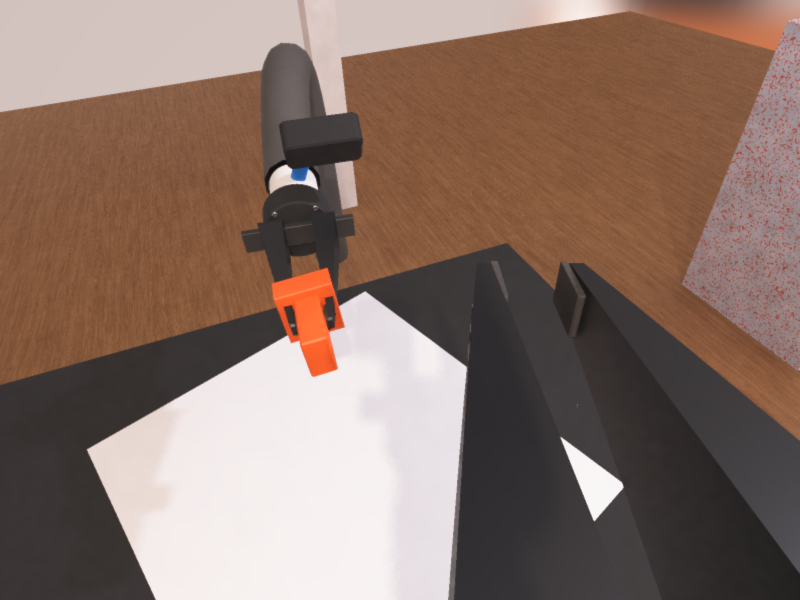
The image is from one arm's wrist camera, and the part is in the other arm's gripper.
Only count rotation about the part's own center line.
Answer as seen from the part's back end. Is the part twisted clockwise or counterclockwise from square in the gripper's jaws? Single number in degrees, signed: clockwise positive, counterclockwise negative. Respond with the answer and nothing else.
6

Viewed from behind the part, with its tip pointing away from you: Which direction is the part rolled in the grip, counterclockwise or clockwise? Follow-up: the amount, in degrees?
Clockwise, 6°
